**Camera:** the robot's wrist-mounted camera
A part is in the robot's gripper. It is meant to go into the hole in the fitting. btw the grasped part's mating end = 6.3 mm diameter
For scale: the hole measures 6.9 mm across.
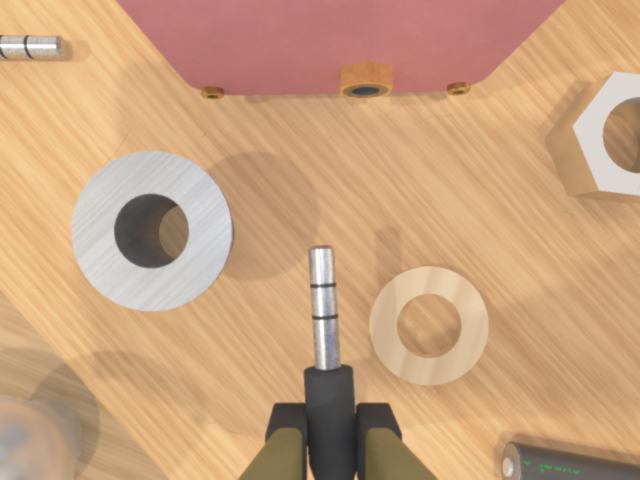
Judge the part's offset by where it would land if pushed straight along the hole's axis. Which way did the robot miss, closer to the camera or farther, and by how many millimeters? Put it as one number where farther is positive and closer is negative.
-2.7 mm
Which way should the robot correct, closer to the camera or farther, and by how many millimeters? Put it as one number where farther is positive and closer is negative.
+2.7 mm
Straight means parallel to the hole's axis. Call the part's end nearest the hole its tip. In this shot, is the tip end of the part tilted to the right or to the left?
It's tilted to the left.
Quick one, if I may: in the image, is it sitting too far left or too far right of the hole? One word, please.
left
